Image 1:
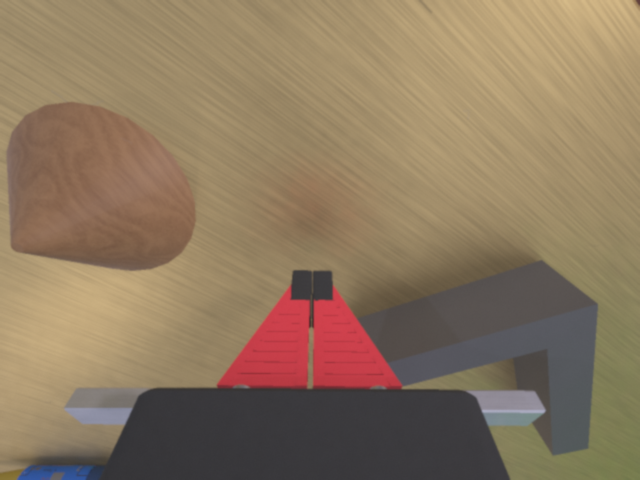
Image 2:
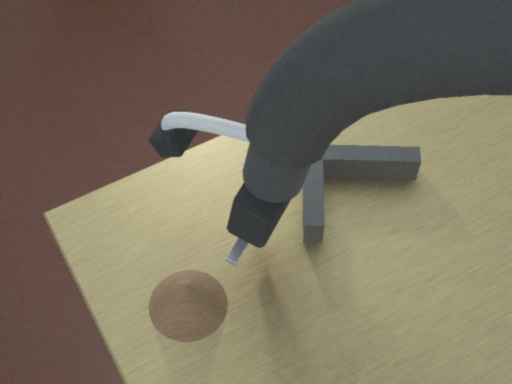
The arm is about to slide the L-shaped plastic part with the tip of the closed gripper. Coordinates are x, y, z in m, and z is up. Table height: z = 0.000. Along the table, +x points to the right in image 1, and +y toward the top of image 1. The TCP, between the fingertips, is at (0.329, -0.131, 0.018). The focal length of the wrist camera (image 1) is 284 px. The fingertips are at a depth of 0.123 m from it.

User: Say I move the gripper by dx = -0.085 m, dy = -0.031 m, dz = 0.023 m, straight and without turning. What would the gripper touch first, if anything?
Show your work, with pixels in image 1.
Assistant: Path of the gripper's tip: (312, 275) to (106, 371)
Height above the table: 0.018 m to 0.041 m
Nothing is in the way.
Answer: Nothing

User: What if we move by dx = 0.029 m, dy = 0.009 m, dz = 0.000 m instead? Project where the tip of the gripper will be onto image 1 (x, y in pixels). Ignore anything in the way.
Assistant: (380, 257)

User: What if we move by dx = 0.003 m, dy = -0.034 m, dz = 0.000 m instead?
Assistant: (319, 331)
